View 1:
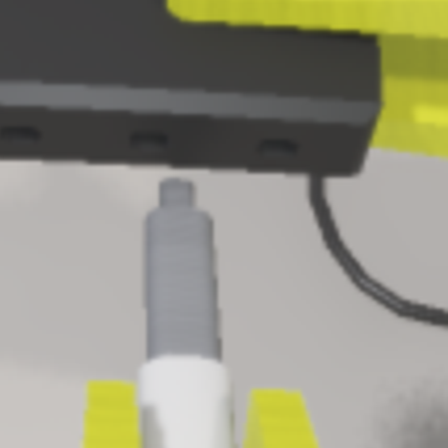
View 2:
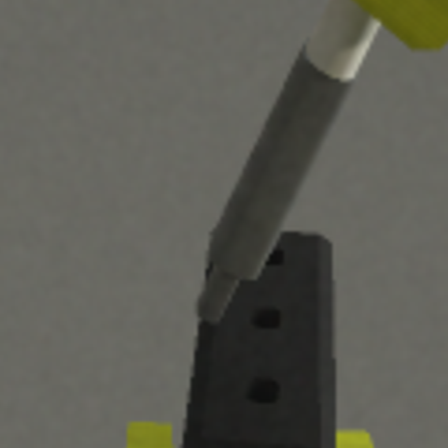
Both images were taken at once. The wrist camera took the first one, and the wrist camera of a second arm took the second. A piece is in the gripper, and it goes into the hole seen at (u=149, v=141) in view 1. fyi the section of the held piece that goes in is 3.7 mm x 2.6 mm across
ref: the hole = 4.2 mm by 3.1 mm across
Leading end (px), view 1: (176, 187)
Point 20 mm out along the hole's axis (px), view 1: (146, 311)
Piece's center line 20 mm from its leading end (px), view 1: (182, 316)
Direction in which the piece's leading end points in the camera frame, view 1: [0.01, -0.70, 0.72]
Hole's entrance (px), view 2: (266, 317)
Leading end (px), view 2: (207, 311)
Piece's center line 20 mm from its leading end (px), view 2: (294, 135)
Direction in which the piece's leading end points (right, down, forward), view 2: [-0.37, 0.77, 0.52]
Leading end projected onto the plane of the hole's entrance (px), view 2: (206, 329)
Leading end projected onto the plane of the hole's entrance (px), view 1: (176, 172)

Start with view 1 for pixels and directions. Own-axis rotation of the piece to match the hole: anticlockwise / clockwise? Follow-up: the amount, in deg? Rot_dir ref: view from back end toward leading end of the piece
Unclear from this view: probably between 9° clockwise and 19° anticlockwise. A closer look or another angle would help.

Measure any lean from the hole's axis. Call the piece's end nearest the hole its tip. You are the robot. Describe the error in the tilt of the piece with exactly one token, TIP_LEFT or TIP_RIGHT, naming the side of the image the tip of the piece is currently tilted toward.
TIP_LEFT

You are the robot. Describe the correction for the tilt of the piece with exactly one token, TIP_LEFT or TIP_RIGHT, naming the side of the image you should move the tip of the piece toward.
TIP_RIGHT

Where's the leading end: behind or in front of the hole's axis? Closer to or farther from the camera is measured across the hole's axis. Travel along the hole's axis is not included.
Behind

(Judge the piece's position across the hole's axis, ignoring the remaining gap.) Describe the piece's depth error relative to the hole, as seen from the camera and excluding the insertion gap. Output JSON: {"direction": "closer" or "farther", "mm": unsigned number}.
{"direction": "farther", "mm": 5.9}

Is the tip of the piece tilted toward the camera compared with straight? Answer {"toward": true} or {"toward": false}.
{"toward": false}

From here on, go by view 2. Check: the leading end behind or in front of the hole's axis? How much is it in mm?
3.3 mm in front

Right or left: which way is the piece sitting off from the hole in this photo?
left

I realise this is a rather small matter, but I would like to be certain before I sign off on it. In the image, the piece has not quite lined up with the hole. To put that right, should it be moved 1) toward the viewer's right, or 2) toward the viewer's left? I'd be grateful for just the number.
1

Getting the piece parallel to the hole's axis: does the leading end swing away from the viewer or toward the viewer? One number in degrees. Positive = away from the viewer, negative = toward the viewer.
0

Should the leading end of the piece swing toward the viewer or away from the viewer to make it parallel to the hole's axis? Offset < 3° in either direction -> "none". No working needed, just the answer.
none
